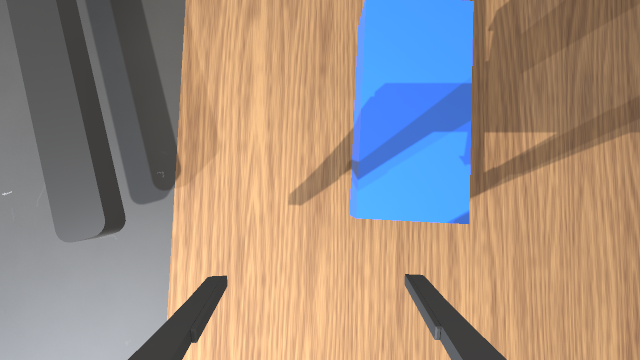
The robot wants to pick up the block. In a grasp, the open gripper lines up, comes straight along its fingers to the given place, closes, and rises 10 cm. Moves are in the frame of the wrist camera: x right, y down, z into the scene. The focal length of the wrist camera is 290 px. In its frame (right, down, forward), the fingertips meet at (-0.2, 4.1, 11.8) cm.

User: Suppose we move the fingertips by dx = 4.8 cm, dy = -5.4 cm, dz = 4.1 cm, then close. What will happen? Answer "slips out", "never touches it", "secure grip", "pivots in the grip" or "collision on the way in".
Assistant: secure grip

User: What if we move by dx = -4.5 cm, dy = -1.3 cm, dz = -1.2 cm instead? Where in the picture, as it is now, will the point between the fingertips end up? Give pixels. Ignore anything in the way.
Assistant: (192, 256)

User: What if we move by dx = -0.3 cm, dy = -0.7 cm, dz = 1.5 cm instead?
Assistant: (309, 252)

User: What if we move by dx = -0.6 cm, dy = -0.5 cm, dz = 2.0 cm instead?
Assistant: (304, 254)
